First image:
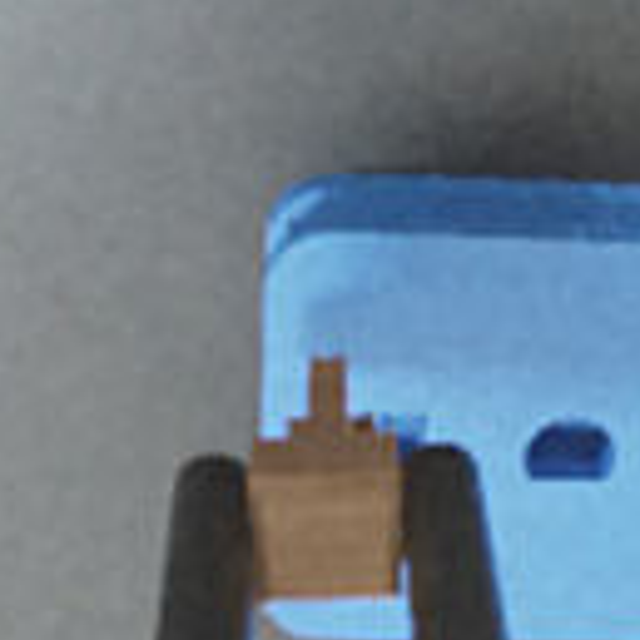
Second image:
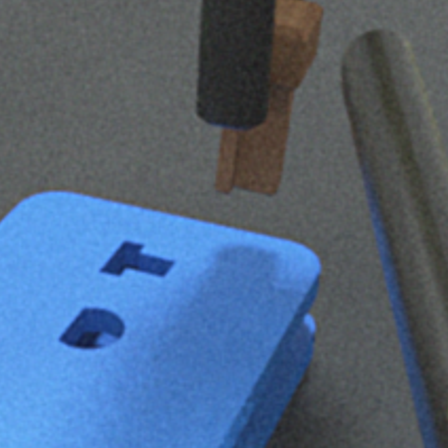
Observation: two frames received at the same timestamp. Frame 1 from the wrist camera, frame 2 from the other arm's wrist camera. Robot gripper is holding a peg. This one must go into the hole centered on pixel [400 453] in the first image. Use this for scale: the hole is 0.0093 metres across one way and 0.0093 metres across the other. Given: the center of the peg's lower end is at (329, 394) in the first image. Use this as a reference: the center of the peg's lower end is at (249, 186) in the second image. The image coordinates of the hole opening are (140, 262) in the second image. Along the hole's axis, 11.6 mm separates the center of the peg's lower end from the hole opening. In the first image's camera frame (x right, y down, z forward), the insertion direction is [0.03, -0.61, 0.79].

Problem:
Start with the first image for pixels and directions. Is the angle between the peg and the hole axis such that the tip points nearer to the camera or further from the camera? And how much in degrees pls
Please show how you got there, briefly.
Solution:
Tip at (329, 394)
20 mm back along its center line: (327, 500)
If it were straight, that would be at (333, 515)
The difference has a component of 15.7 px nearer to the camera
At about 10.29 px/mm, that's 15.7 / 10.29 = 1.5 mm
Its tail end leans asin(1.5 / 20) = 4° that way, so its tip points further from the camera
So: 4° further
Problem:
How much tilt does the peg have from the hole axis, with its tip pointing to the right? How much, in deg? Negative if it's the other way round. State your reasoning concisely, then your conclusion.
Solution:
Tip at (329, 394)
20 mm back along its center line: (327, 500)
If it were straight, that would be at (333, 515)
The difference has a component of 4.3 px to the left
At about 12.35 px/mm, that's 4.3 / 12.35 = 0.3 mm
Its tail end leans asin(0.3 / 20) = 1° that way, so its tip points to the right
So: +1
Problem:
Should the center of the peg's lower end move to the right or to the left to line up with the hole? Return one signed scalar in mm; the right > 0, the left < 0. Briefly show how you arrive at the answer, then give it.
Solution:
Tip at (329, 394), hole at (400, 453)
Gap along the axis ≈ 11.6 mm
Pushed straight in, it lands at (327, 335)
Its miss has a component of 64.4 px to the left
Scale that way ≈ 10.01 px/mm
Offset = 64.4 / 10.01 = 6.4 mm
So: +6.4
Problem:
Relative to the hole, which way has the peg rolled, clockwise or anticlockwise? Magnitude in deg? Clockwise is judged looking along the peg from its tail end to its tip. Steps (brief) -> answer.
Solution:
Across its tip, its midline runs from (291, 396) to (368, 392)
Matched to the hole, that would run from (291, 393) to (368, 395)
So it's rolled about 5° anticlockwise
So: 5° anticlockwise
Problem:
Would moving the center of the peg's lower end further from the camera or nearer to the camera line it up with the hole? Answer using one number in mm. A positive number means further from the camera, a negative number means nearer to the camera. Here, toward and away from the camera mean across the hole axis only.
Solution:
+14.1
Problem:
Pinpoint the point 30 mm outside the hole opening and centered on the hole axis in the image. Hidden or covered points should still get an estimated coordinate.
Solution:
(417, 635)
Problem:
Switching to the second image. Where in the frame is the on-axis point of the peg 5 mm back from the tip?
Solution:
(253, 156)
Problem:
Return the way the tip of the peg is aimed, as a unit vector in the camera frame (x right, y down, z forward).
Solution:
[-0.06, 0.86, 0.51]
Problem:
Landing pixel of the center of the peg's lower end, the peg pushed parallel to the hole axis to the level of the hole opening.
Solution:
(246, 255)
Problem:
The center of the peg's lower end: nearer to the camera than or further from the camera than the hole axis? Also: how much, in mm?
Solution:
2.6 mm further
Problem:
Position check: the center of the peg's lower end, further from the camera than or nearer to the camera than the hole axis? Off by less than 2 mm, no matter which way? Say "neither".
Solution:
Further
